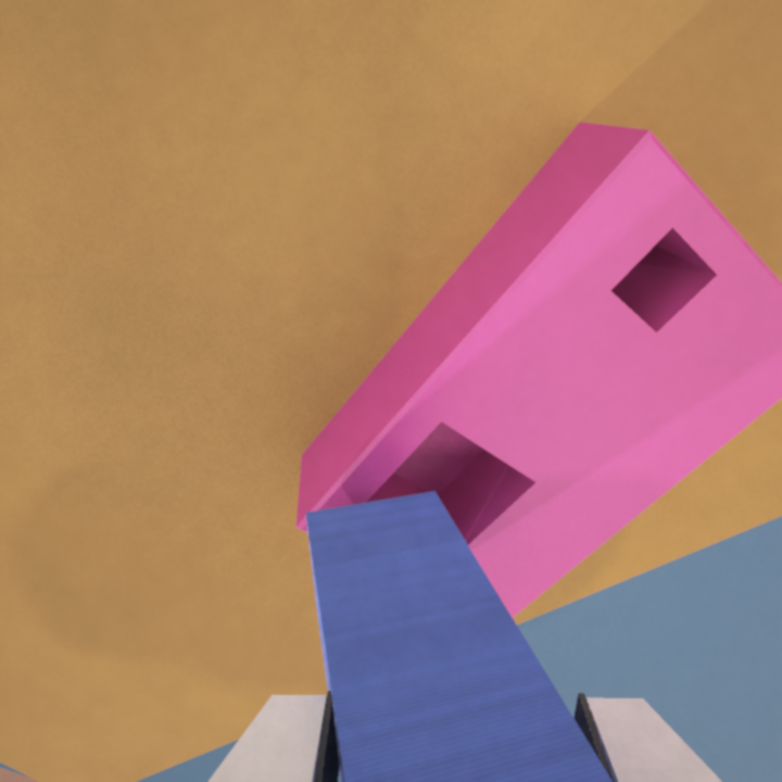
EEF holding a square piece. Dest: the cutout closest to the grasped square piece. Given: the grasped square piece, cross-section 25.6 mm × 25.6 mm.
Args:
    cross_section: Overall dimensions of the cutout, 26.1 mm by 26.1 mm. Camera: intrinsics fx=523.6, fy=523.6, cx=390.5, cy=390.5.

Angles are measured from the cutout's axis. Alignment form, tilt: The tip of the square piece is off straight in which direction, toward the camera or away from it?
The tip is off straight by 8.8° away from the camera.
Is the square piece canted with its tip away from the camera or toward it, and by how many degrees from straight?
Tip away from the camera, 8.8°
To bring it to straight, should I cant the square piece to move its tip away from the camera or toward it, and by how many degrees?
Tip toward the camera, 8.8°
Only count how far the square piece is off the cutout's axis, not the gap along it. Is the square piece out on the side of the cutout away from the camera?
Yes
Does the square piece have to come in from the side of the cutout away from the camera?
Yes
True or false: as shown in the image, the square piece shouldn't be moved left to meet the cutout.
True
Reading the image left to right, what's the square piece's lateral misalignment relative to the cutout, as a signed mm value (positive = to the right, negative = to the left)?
-16.8 mm
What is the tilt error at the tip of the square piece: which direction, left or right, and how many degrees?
Left, 9.0°
